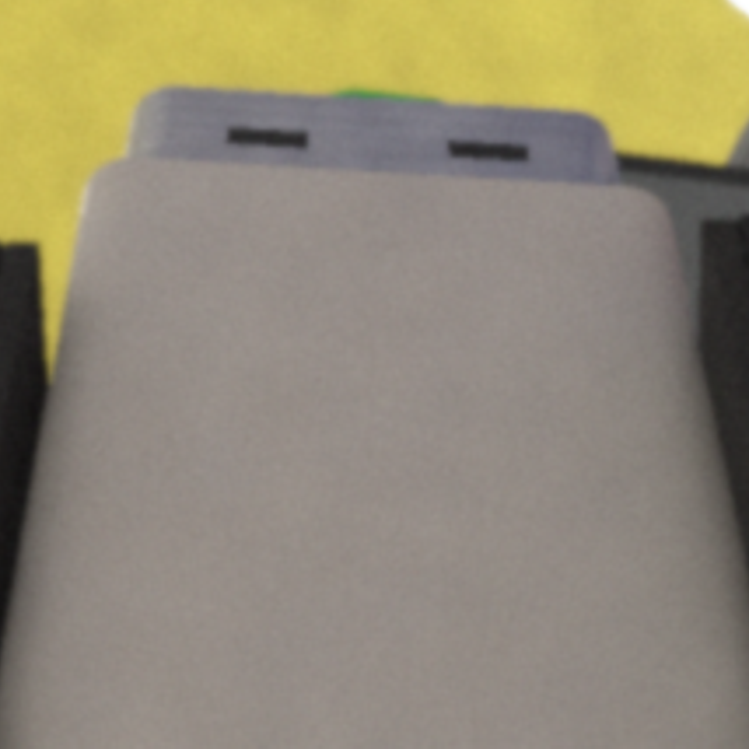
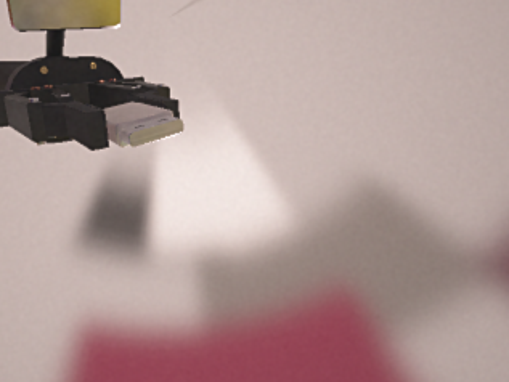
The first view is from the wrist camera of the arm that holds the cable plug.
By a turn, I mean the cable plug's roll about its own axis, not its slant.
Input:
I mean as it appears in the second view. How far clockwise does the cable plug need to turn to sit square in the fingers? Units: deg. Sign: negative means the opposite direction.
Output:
6
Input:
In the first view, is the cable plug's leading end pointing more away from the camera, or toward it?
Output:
Away
